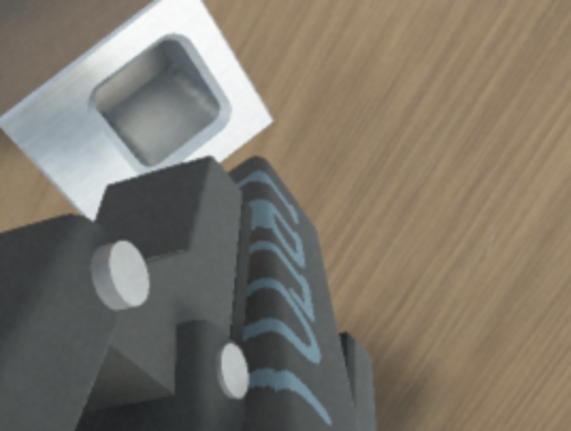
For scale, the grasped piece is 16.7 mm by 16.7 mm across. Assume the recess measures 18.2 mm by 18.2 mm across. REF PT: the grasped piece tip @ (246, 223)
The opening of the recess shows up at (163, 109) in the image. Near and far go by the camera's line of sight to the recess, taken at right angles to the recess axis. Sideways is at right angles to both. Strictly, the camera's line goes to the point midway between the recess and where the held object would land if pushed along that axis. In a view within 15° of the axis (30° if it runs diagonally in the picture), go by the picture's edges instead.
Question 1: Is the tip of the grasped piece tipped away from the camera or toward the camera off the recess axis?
Away
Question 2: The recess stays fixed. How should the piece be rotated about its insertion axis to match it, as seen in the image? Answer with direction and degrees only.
clockwise 3 degrees
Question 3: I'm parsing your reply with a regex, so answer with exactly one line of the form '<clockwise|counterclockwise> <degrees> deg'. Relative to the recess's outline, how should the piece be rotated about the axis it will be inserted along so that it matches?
clockwise 3 deg
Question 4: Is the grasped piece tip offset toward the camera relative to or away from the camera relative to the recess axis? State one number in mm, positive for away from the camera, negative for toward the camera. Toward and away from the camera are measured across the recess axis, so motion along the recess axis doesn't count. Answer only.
3.3
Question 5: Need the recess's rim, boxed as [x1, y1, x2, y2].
[90, 35, 229, 177]
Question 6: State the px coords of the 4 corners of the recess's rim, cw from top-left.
(90, 101), (177, 35), (229, 115), (150, 177)
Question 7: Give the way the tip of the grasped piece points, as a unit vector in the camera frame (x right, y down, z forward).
[-0.12, -0.51, 0.85]
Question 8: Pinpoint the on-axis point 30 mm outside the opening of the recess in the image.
(236, 185)
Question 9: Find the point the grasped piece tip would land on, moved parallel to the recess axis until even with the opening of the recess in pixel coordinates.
(163, 132)
